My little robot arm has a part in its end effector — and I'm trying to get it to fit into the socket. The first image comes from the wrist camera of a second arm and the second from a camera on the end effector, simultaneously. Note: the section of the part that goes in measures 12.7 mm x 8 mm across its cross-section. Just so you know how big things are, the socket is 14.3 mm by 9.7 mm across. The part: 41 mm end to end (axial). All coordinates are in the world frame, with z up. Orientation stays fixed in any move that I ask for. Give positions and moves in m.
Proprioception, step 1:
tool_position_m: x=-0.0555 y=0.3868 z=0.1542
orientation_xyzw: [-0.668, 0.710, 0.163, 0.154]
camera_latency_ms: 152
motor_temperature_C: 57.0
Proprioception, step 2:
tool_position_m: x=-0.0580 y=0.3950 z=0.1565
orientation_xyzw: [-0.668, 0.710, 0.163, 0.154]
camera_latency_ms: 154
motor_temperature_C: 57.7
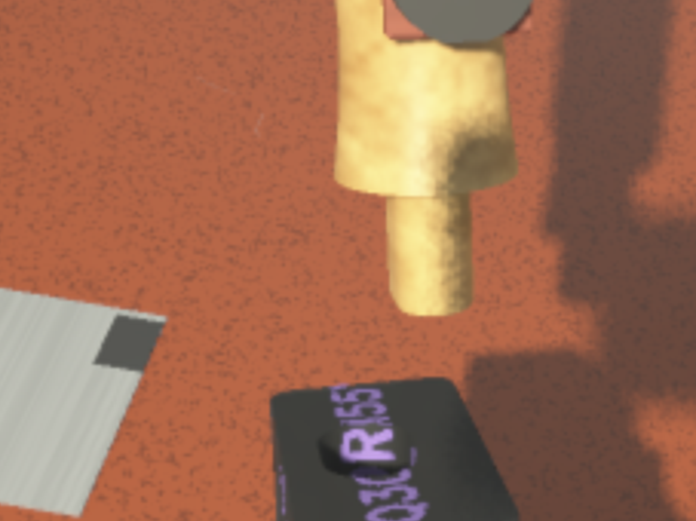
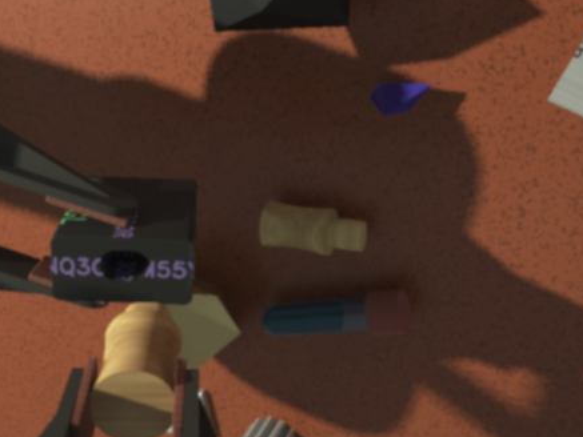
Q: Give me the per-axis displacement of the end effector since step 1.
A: x=-0.0025 y=0.0082 z=0.0023
